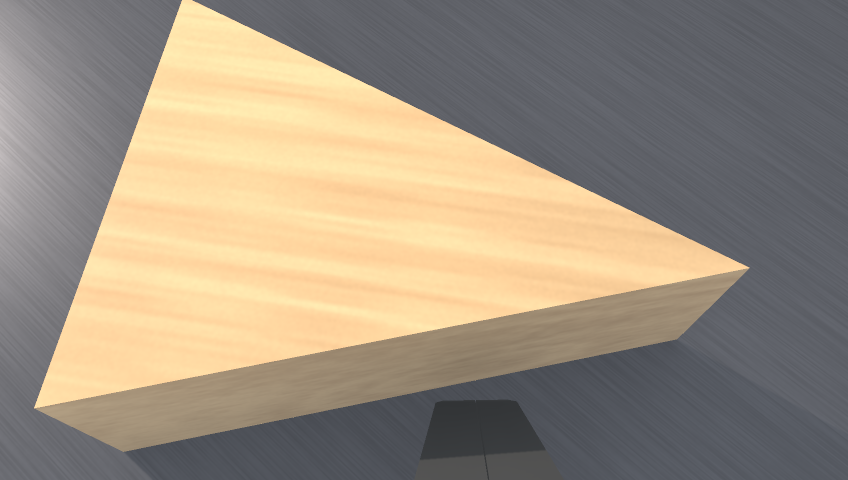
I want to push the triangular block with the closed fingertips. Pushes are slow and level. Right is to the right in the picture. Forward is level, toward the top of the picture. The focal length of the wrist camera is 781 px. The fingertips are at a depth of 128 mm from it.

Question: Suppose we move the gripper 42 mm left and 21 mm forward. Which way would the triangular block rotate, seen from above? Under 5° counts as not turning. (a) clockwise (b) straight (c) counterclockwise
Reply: a
